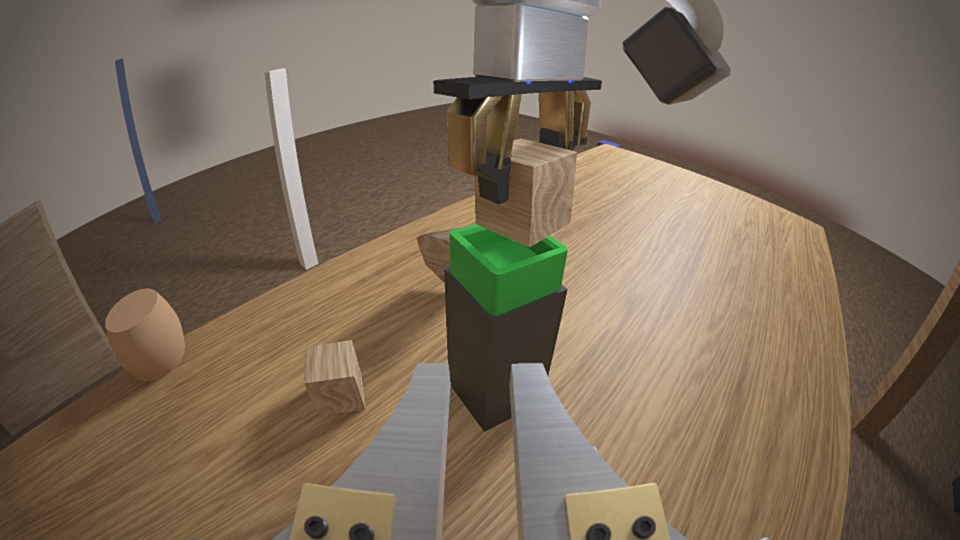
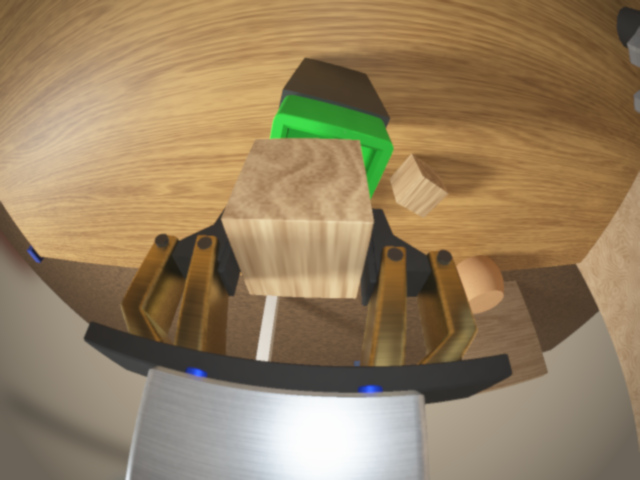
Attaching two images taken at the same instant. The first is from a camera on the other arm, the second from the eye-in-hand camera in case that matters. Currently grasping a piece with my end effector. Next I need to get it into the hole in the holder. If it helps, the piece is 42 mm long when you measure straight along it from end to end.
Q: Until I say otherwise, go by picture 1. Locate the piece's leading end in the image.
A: [523, 223]
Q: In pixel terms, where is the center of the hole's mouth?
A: [507, 239]
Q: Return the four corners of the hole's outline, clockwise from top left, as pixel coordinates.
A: [461, 233], [515, 218], [555, 246], [498, 265]
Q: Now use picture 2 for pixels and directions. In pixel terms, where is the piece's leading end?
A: [307, 179]
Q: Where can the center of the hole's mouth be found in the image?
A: [321, 178]
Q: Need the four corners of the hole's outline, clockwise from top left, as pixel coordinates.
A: [287, 129], [377, 152], [348, 218], [273, 201]
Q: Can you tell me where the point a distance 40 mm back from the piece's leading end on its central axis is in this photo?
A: [299, 260]
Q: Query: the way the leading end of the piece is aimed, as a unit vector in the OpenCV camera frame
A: [0.02, -0.73, 0.68]
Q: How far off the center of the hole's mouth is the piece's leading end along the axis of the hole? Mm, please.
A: 11.0 mm
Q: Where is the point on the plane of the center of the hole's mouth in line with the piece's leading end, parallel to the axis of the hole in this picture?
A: [309, 165]
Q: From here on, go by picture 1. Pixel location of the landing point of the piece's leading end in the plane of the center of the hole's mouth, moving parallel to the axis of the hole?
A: [521, 240]
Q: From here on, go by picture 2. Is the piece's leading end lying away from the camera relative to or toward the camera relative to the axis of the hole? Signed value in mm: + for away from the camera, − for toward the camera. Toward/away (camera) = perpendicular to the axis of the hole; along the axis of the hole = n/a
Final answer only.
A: -5.7
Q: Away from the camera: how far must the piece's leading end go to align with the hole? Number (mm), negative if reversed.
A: 5.7
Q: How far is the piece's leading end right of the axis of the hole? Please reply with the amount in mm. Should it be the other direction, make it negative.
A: -5.7
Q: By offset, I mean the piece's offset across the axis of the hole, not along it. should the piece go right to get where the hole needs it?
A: yes
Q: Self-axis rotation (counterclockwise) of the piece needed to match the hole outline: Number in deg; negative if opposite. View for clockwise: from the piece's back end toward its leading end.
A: -14
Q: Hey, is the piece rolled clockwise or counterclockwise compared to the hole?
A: Counterclockwise
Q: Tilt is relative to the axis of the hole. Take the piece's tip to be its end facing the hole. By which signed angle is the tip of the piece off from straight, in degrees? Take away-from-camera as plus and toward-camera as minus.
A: -3°
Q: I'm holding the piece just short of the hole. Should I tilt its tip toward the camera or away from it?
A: Away from the camera.
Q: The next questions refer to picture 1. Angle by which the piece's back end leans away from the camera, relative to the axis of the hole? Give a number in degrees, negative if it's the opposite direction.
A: 1
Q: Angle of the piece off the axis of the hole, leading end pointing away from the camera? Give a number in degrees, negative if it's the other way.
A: -1
